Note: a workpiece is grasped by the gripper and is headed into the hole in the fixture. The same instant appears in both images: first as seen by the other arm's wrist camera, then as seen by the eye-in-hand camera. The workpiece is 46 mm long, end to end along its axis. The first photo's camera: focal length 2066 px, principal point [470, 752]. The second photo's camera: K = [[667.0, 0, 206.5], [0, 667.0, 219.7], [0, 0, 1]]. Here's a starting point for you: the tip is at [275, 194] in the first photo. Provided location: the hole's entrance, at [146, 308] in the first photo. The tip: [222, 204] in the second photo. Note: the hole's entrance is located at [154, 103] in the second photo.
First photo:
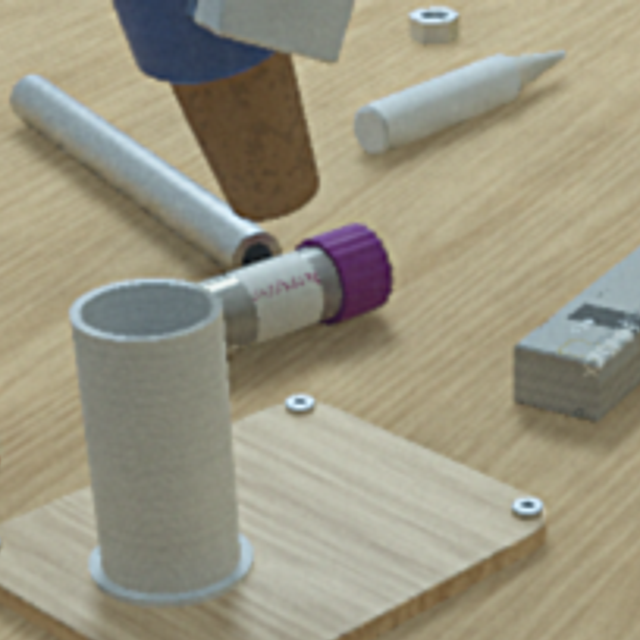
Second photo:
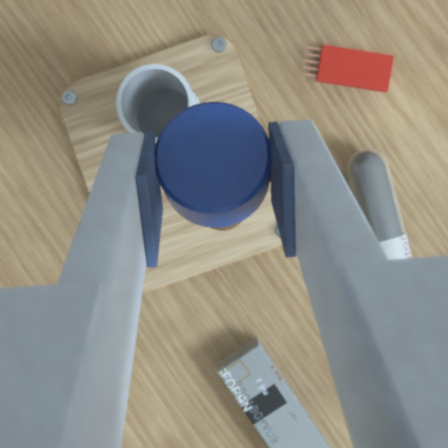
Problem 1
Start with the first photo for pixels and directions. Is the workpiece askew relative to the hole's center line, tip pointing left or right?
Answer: right

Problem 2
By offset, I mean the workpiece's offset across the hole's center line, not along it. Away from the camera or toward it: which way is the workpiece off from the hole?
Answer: away

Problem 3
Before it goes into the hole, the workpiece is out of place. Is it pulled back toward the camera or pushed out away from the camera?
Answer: Pushed out

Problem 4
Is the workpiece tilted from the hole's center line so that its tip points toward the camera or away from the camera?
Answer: away

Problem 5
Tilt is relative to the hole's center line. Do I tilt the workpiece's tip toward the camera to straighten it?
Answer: Yes.

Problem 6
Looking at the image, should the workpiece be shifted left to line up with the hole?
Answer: Yes

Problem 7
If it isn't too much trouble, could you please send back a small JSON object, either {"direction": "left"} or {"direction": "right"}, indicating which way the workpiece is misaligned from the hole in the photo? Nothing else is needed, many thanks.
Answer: {"direction": "right"}
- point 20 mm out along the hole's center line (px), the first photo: [133, 186]
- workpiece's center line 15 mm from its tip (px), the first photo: [247, 116]
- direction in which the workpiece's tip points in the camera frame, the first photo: [0.24, 0.66, 0.71]
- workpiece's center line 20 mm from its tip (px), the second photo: [218, 186]
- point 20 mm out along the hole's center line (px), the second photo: [148, 95]
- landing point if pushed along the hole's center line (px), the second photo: [222, 204]
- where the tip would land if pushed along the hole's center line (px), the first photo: [277, 230]

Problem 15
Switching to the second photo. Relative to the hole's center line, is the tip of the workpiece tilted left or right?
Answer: right

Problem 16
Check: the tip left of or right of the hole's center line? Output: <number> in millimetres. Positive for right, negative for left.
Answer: 21.0
